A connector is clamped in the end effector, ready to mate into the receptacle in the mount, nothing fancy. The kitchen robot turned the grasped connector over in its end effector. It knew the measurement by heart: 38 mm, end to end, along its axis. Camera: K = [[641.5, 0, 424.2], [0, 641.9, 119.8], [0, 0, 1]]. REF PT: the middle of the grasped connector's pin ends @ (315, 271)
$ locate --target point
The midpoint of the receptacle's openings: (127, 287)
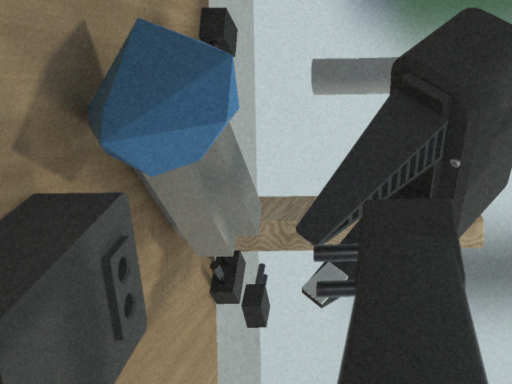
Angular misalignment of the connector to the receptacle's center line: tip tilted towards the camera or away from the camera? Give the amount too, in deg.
away, 1°
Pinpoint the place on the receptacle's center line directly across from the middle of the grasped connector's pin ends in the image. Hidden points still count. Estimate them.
(315, 284)
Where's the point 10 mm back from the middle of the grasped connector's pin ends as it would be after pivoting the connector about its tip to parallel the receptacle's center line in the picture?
(350, 271)
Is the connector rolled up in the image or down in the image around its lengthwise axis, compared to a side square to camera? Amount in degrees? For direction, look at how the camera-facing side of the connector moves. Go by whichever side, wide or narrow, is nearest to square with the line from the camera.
down, 33°
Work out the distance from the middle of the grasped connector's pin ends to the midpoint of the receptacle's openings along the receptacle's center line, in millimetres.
53 mm
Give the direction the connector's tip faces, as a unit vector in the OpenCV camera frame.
[-1.00, 0.02, -0.03]
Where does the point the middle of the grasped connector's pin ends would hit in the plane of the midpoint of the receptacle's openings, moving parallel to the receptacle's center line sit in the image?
(127, 274)
